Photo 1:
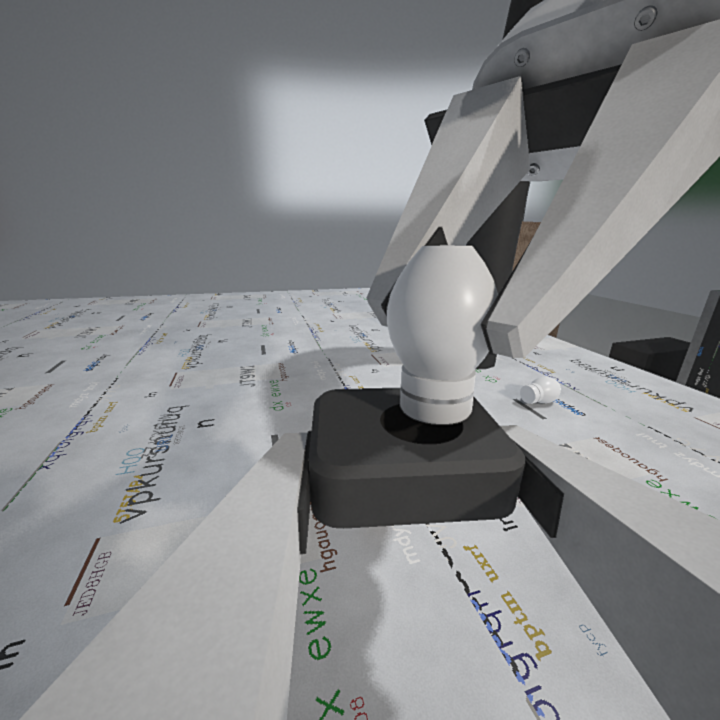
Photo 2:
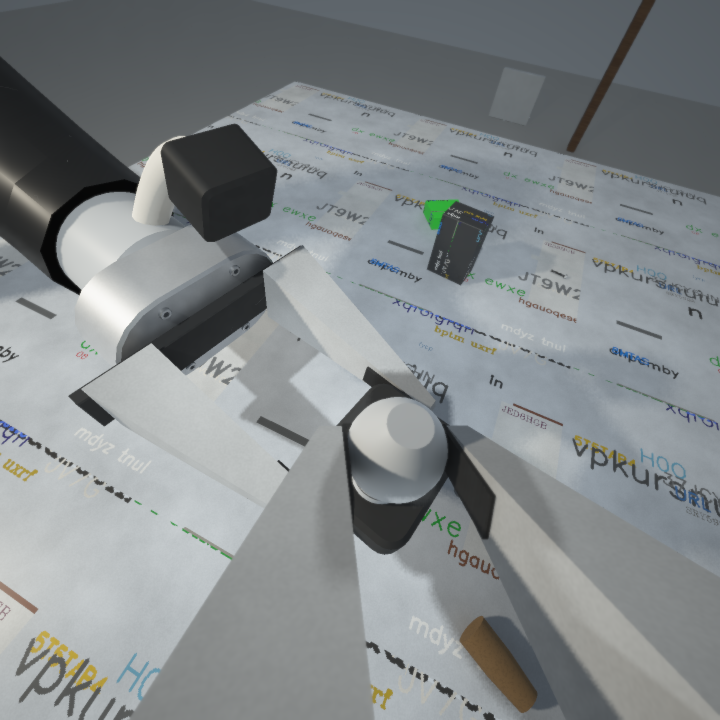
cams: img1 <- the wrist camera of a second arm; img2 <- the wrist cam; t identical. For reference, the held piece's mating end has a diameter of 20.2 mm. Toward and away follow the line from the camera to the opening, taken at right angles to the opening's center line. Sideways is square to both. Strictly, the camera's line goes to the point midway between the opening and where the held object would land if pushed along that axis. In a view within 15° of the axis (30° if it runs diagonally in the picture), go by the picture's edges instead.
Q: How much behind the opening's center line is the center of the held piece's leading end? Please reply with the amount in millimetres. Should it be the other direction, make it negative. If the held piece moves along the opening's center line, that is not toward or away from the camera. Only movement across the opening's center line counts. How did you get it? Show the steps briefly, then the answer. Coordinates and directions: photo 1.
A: Photo 1: leading end at [435, 408], opening at [421, 421]
Photo 2: leading end at [379, 474], opening at [377, 457]
Let g be the gap along the axis, d the offset away from photo 1's camera, and s the offset to the right in photo 1
s ≈ 3.5 mm
In photo 1 it looks 4.1 mm out along the axis: 0.87 g + 0.49 d - 0.01 s = 4.1
In photo 2 it looks 2.8 mm across the axis (right is positive): 0.83 d - 0.55 s = 2.8
Solving: g = 1.5 mm, d = 5.7 mm
=> 5.7
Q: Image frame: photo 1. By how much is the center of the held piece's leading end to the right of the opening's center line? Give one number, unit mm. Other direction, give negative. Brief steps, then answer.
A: Leading end at [435, 408], opening at [421, 421]
Gap along the axis ≈ 1.5 mm
Pushed straight in, it lands at [434, 412]
Its miss has a component of 12.7 px to the right
Scale that way ≈ 3.6 px/mm
Offset = 12.7 / 3.6 = 3.5 mm
=> 3.5
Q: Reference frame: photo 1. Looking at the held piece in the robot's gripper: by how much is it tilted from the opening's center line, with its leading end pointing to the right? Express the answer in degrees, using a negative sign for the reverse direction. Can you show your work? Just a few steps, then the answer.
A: Leading end at [435, 408]
30 mm back along its center line: [442, 303]
If it were straight, that would be at [444, 304]
The difference has a component of 2.3 px to the left
At about 3.93 px/mm, that's 2.3 / 3.93 = 0.6 mm
Its back end leans asin(0.6 / 30) = 1° that way, so its leading end points to the right
=> 1
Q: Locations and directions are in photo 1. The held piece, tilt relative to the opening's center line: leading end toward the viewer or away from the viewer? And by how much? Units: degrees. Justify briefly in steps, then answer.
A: Leading end at [435, 408]
30 mm back along its center line: [442, 303]
If it were straight, that would be at [444, 304]
The difference has a component of 1.0 px away from the viewer
At about 0.72 px/mm, that's 1.0 / 0.72 = 1.4 mm
Its back end leans asin(1.4 / 30) = 3° that way, so its leading end points toward the viewer
=> 3° toward
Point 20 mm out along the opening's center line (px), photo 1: [426, 352]
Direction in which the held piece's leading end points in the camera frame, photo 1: [0.00, 0.95, 0.30]
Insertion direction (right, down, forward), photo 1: [-0.01, 0.94, 0.34]
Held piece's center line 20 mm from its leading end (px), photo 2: [390, 456]
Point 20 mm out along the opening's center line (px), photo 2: [385, 436]
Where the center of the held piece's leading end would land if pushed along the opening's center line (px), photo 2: [378, 475]
